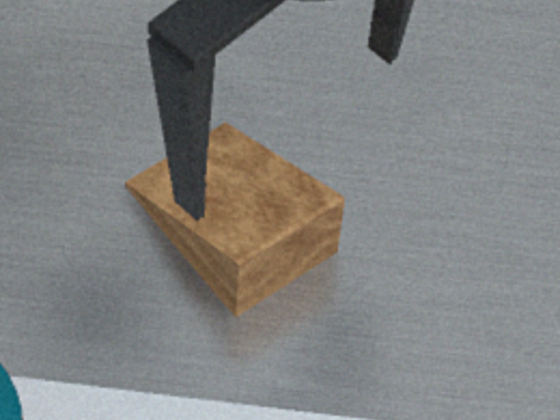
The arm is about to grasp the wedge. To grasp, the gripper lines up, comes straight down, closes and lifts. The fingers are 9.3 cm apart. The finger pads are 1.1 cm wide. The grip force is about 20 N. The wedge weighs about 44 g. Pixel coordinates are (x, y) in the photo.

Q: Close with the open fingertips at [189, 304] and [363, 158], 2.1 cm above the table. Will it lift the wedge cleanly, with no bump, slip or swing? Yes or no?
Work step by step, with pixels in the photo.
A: Way in: clear.
The fingers overlap it by 1.6 cm from their tips.
Width at the pads: 4.9 cm
Once gripped, the pads press on it about 5° from head-on.
Weight: about 44 g
Center of mass: [247, 219], 1.5 cm horizontally from the middle of where it's gripped
The pads can hold that.
Answer: Yes
